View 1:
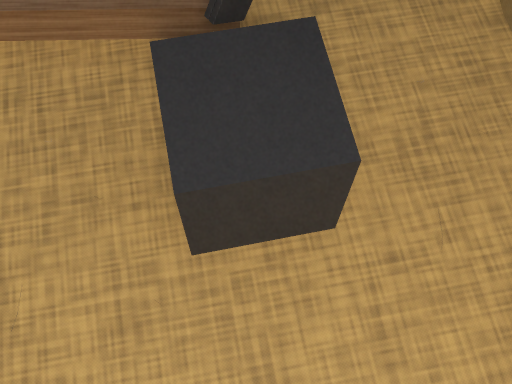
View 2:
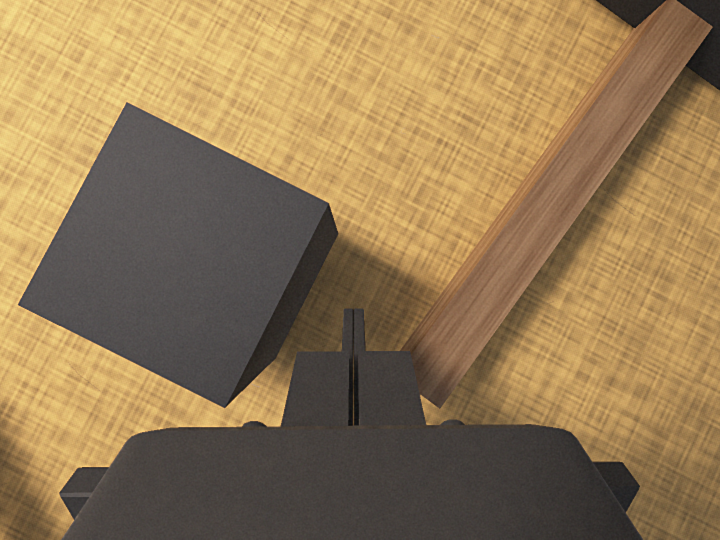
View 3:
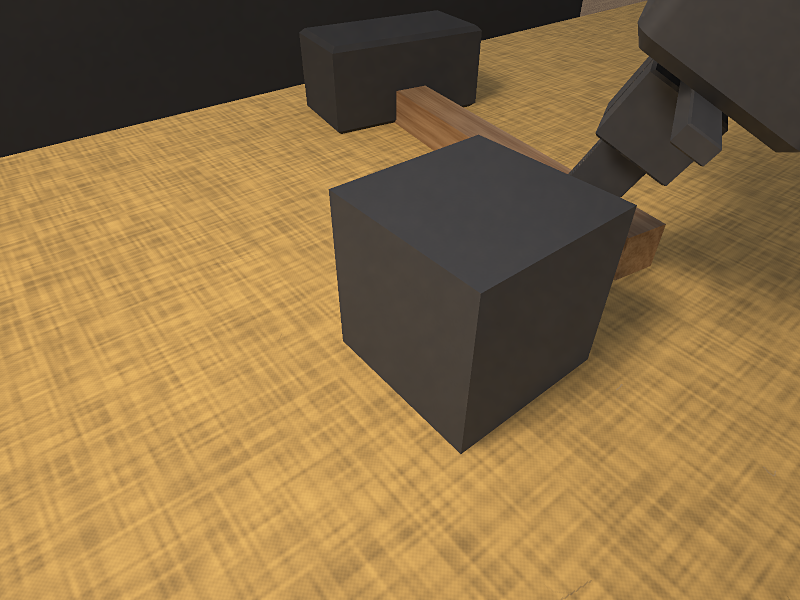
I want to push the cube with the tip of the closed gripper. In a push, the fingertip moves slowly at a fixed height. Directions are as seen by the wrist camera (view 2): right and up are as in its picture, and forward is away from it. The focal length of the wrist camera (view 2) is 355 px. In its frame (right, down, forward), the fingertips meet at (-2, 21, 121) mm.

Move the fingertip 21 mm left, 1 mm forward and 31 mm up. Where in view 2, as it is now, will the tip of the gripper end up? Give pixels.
(292, 242)

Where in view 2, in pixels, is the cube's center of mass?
(218, 260)

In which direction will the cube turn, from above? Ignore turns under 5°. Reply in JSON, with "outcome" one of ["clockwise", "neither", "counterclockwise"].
{"outcome": "counterclockwise"}

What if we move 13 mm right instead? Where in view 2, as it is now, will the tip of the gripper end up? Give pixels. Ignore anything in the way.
(391, 332)

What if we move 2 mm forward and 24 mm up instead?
(353, 262)

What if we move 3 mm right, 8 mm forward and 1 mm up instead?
(363, 324)

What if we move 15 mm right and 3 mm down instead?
(397, 340)
